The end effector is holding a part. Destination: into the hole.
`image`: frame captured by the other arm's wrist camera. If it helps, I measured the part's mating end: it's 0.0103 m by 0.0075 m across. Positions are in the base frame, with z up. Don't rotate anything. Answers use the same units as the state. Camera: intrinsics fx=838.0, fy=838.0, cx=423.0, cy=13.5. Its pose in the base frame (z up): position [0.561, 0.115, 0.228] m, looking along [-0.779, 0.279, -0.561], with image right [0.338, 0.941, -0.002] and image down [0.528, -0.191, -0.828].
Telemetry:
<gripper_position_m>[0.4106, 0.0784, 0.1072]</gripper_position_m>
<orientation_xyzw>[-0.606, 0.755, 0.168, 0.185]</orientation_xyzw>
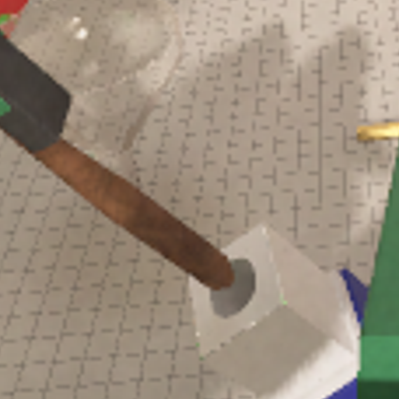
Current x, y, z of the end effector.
[0.4106, 0.0784, 0.1072]
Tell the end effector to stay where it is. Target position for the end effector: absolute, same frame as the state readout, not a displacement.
[0.4106, 0.0784, 0.1072]
